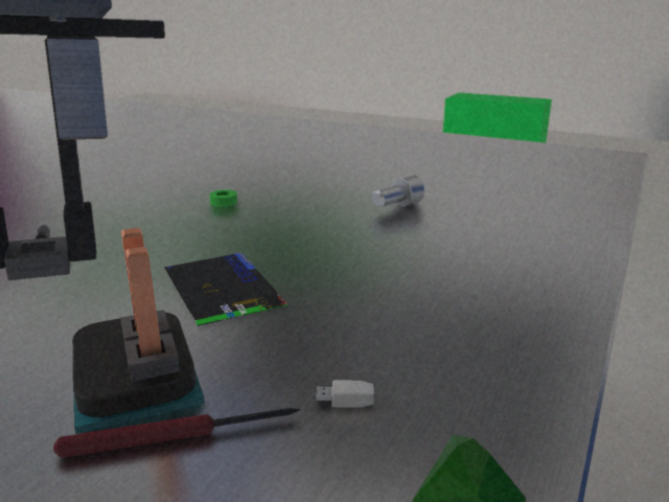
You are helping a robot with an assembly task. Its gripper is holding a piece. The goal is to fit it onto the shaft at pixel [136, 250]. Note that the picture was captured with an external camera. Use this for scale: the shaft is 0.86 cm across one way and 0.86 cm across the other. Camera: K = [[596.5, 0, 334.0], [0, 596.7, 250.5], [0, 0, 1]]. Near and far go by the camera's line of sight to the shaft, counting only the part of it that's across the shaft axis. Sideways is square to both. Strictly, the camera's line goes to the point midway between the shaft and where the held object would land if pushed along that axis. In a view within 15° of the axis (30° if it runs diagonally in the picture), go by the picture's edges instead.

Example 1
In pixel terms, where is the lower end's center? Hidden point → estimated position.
[40, 268]

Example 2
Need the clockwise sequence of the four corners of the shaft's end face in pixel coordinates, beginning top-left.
[128, 248], [143, 246], [145, 252], [129, 254]

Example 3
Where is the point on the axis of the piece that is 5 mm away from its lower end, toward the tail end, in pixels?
[39, 255]

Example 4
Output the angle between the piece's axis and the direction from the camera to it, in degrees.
70 degrees

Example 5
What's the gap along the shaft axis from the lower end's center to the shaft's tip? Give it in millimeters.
1.1 mm

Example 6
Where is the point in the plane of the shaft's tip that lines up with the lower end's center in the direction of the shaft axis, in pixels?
[41, 270]

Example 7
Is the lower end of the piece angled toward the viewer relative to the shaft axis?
Yes

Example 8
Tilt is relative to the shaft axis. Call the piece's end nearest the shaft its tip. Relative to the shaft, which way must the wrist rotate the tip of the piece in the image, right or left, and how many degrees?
Right, 3 degrees

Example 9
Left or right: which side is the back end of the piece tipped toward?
Right

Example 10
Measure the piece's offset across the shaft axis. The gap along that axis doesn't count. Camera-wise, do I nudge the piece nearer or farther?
farther

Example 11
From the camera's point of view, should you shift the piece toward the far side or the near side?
The far side

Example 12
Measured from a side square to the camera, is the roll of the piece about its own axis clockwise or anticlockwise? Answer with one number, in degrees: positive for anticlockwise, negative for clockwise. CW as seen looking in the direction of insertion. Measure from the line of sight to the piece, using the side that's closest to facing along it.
-6

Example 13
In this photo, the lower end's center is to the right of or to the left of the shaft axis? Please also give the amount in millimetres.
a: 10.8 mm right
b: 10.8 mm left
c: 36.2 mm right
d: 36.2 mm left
d

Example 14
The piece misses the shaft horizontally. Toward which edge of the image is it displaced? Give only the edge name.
left
